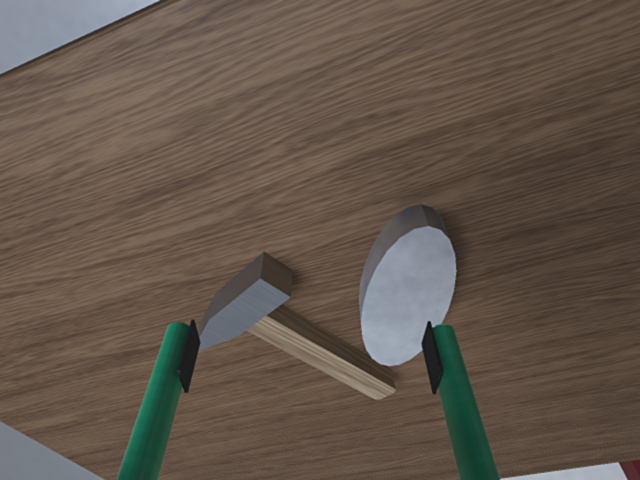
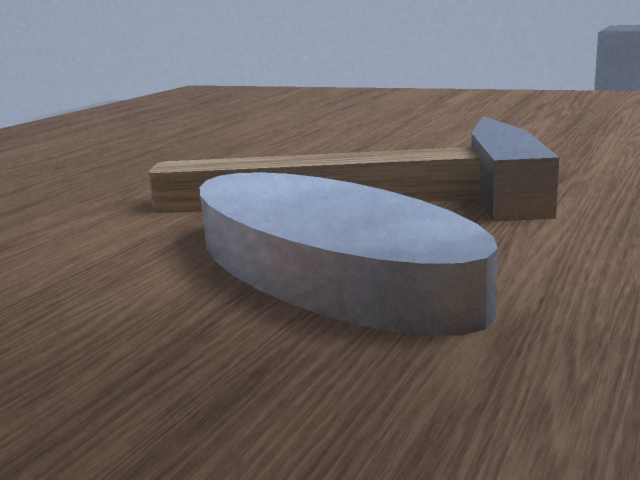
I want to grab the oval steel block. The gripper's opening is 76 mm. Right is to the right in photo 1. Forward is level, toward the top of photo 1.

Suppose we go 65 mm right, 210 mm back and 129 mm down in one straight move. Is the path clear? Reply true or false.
true
